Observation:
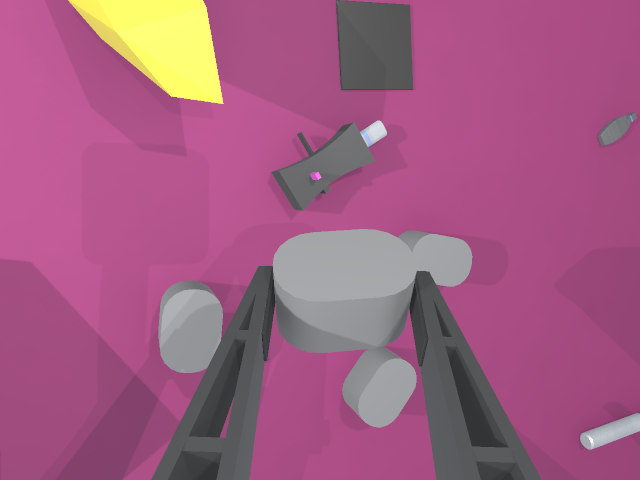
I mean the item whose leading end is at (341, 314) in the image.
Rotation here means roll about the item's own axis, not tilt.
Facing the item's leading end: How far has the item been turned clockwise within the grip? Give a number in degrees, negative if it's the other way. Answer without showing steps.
8.2

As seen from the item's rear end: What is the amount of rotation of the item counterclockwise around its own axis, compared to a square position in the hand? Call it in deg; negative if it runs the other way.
8.2

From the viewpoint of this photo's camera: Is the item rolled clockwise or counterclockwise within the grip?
counterclockwise

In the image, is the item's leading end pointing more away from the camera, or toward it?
away

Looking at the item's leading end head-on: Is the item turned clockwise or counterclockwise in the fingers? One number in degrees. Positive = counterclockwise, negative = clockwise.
-8.2
